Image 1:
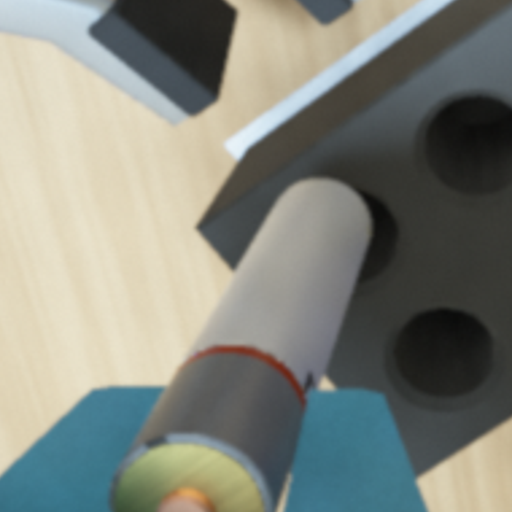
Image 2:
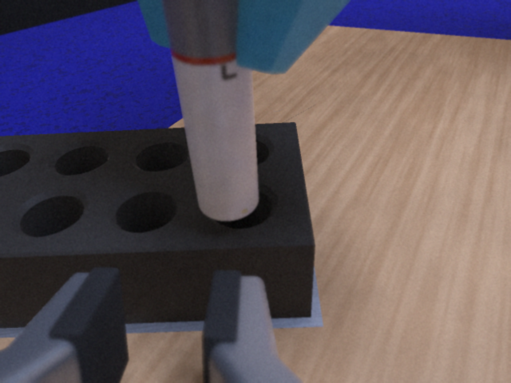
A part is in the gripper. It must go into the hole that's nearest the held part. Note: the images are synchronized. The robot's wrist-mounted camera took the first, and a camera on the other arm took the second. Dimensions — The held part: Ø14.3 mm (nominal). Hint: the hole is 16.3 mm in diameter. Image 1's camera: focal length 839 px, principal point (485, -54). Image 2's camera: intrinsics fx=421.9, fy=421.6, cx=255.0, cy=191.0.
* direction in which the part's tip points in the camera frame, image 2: [0.04, 0.74, 0.67]
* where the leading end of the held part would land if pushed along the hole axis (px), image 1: (330, 201)
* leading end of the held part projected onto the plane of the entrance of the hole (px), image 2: (231, 220)
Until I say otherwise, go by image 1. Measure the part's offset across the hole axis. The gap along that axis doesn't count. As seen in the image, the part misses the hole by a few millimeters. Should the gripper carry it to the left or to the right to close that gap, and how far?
To the right, 4 mm
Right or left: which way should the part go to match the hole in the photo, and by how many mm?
Right, 4 mm
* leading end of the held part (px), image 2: (228, 200)
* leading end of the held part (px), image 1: (322, 224)
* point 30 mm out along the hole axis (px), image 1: (303, 378)
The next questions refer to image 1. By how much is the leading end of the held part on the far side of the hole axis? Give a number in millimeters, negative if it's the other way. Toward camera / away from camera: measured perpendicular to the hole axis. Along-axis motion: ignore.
-6
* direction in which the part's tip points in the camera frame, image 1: [0.03, -0.16, 0.99]
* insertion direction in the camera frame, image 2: [0.05, 0.77, 0.64]
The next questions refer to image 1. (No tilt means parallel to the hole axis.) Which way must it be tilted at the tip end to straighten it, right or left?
left
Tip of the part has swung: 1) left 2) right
2
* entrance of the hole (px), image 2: (241, 203)
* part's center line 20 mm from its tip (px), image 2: (220, 130)
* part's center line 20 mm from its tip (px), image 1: (284, 305)
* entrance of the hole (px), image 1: (345, 241)
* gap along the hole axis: 7 mm
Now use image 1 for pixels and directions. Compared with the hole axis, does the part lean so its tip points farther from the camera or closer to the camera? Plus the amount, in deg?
1° farther
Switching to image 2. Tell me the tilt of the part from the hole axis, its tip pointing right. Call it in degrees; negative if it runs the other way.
0
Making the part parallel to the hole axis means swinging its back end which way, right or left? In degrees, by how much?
0°
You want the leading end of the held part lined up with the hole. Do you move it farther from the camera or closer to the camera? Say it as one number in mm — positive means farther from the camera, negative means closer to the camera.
6
